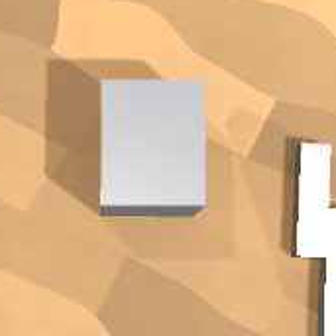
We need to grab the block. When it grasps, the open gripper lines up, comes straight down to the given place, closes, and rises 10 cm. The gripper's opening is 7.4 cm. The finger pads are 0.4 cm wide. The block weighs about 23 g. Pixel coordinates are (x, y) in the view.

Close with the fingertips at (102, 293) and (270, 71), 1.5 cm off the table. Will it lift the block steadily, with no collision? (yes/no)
no
